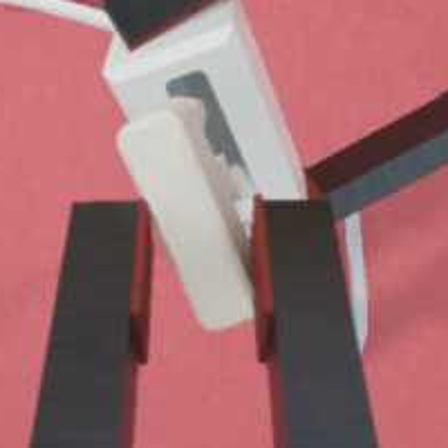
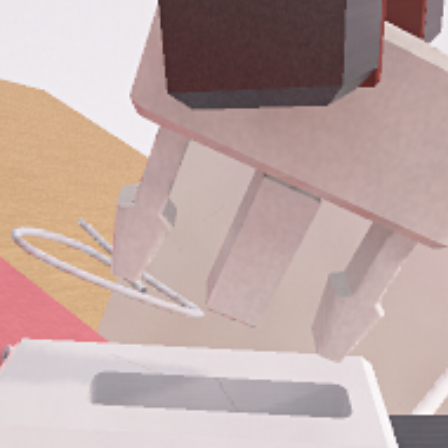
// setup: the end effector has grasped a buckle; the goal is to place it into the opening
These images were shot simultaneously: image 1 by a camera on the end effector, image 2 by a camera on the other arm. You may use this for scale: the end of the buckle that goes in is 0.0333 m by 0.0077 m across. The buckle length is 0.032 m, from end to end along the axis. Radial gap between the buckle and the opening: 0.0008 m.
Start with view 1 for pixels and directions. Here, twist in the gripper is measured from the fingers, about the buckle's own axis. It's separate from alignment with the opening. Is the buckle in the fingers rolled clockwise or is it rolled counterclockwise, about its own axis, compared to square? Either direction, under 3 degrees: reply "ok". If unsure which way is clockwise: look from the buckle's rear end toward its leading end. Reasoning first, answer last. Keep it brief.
Across its leading end, its midline runs from x=195, y=180 to x=229, y=167
Square in the fingers, that would run from x=193, y=173 to x=231, y=174
So it's rolled about 22° counterclockwise
So: Counterclockwise

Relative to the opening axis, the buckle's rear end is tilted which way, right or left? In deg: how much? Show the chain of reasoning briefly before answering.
Leading end at x=212, y=174
30 mm back along its center line: x=191, y=226
If it were straight, that would be at x=207, y=280
The difference has a component of 17.9 px left
At about 6.05 px/mm, that's 17.9 / 6.05 = 3.0 mm
Its rear end leans asin(3.0 / 30) = 6° that way, so its leading end points right
So: 6 degrees left

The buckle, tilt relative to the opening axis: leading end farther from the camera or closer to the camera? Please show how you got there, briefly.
If it were straight, the buckle would be seen about 37° from end-on
It's seen about 17° from end-on
Its rear end leans 37 - 17 = 20° closer to the camera, so its leading end points farther from the camera
So: Farther

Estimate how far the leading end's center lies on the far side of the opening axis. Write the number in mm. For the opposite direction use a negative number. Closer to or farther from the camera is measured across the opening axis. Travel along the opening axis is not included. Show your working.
View 1: leading end at x=212, y=174, opening at x=214, y=143
View 2: leading end at x=229, y=306, opening at x=218, y=393
Let g be the gap along the axis, d the offset away from view 1's camera, and s the offset to the right in view 1
s ≈ -0.2 mm
In view 1 it looks 6.3 mm out along the axis: 0.56 g + 0.83 d = 6.3
In view 2 it looks 10.7 mm out along the axis: 0.87 g + 0.2 d - 0.45 s = 10.7
Solving: g = 12.4 mm, d = -0.8 mm
So: -0.8

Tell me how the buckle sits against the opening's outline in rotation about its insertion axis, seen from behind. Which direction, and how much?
Counterclockwise, 2 degrees

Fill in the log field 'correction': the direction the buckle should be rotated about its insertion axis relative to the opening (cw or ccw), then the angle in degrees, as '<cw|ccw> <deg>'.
cw 2
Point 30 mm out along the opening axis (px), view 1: x=210, y=234
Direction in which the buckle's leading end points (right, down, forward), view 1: [0.13, -0.38, 0.92]
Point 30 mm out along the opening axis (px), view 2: x=232, y=148
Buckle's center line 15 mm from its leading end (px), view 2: x=286, y=188
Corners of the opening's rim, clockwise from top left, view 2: x=96, y=370, x=345, y=384, x=354, y=419, x=82, y=403
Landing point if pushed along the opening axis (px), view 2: x=224, y=394
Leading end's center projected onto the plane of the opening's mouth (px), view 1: x=213, y=140

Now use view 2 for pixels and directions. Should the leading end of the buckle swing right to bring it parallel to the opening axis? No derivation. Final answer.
Yes

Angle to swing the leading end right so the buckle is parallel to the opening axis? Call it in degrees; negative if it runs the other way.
21
